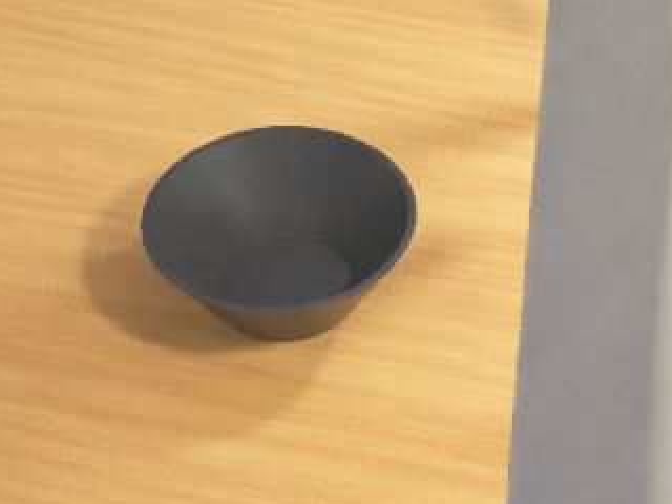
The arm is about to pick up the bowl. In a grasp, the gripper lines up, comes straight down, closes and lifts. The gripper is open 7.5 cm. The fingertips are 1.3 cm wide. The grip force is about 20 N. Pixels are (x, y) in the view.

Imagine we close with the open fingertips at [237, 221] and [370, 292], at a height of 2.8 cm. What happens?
A finger hits the bowl on the way in.
